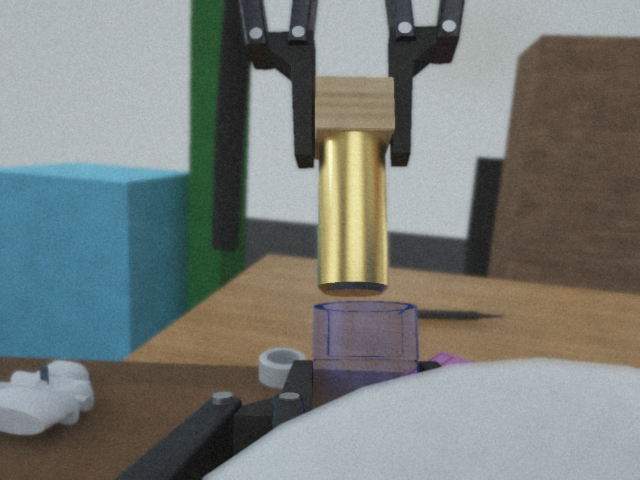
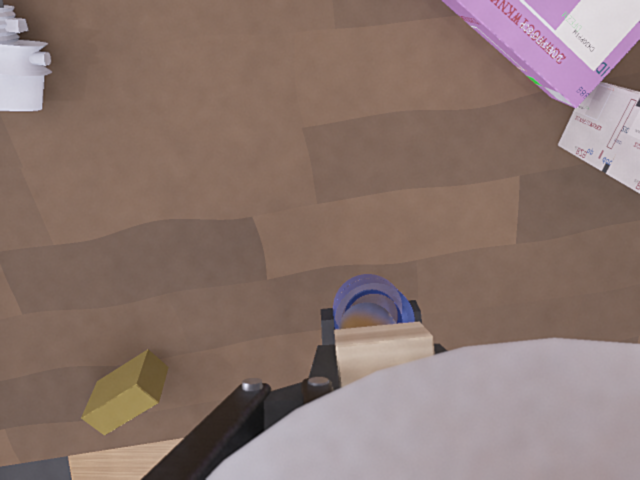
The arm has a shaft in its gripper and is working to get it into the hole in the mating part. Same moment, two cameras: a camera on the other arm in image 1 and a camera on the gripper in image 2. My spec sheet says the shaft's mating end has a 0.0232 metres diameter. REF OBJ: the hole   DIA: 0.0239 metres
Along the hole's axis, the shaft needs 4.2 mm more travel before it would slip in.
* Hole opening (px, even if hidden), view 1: (364, 307)
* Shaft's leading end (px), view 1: (352, 293)
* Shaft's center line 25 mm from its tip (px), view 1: (352, 219)
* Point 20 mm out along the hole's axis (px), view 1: (363, 246)
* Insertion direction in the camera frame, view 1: [-0.01, 0.97, -0.24]
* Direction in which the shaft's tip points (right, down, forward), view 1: [-0.01, 0.97, -0.24]
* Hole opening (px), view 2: (374, 322)
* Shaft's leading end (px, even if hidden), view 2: (366, 329)
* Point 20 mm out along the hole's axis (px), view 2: (379, 334)
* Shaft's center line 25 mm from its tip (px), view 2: (372, 345)
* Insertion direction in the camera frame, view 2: [0.01, -0.04, 1.00]
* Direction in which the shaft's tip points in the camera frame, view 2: [0.01, -0.04, 1.00]
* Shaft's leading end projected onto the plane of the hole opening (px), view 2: (365, 327)
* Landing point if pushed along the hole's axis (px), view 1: (352, 306)

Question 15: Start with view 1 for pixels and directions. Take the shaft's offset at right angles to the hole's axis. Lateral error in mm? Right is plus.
-4 mm

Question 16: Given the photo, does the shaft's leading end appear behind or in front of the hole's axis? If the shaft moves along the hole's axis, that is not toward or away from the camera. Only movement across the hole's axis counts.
In front

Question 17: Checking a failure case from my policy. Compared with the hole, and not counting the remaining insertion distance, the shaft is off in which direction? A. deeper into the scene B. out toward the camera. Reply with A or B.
B

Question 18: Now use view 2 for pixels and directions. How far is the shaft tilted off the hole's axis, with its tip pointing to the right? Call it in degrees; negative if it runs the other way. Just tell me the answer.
-0.1
